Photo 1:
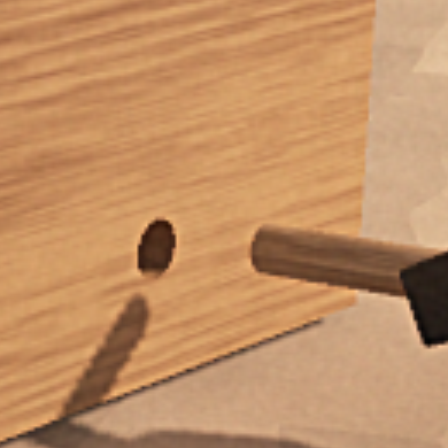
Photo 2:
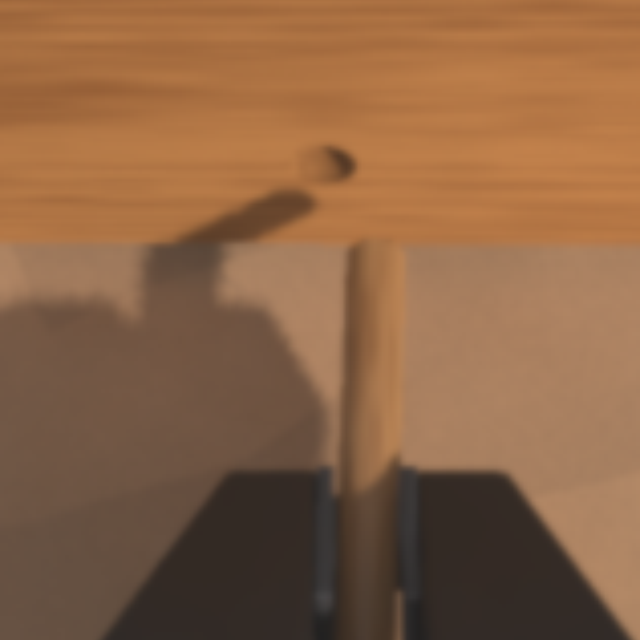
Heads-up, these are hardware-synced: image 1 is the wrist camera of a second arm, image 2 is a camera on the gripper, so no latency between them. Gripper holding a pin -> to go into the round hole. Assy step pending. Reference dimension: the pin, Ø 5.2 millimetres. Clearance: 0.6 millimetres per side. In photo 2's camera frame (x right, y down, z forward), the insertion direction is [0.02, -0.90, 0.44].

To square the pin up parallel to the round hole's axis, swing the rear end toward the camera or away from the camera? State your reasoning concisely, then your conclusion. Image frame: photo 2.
Tip at [375, 253]
30 mm back along its center line: [366, 569]
If it were straight, that would be at [368, 577]
The difference has a component of 7.3 px toward the camera
At about 4.29 px/mm, that's 7.3 / 4.29 = 1.7 mm
Its rear end leans asin(1.7 / 30) = 3° that way, so its tip points away from the camera
Answer: Away
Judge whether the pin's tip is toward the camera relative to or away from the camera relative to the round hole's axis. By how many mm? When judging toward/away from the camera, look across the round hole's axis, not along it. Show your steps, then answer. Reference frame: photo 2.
Photo 2: tip at [375, 253], round hole at [321, 164]
Photo 1: tip at [263, 248], round hole at [156, 249]
Let g be the gap along the axis, d the offset away from photo 2's camera, and s the offset to the right in photo 2
s ≈ 5.0 mm
In photo 2 it looks 7.5 mm out along the axis: 0.85 g + 0.53 d - 0.01 s = 7.5
In photo 1 it looks -2.6 mm across the axis (down is positive): 0.96 d - 0.28 s = -2.6
Solving: g = 9.7 mm, d = -1.2 mm
Answer: Toward, 1.2 mm
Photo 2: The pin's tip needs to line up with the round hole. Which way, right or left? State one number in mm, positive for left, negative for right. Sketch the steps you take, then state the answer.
Tip at [375, 253], round hole at [321, 164]
Gap along the axis ≈ 9.6 mm
Pushed straight in, it lands at [377, 159]
Its miss has a component of 55.8 px right
Scale that way ≈ 11.13 px/mm
Offset = 55.8 / 11.13 = 5.0 mm
Answer: 5.0
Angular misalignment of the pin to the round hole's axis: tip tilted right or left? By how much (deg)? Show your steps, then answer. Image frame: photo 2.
Tip at [375, 253]
30 mm back along its center line: [366, 569]
If it were straight, that would be at [368, 577]
The difference has a component of 2.0 px left
At about 12.45 px/mm, that's 2.0 / 12.45 = 0.2 mm
Its rear end leans asin(0.2 / 30) = 0° that way
Answer: 0°
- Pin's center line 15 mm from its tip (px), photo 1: [390, 268]
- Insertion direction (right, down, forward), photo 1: [-0.77, -0.23, 0.60]
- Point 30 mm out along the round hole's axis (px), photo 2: [310, 471]
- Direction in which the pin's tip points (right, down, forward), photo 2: [0.03, -0.87, 0.49]
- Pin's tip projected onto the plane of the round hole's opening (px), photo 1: [186, 230]
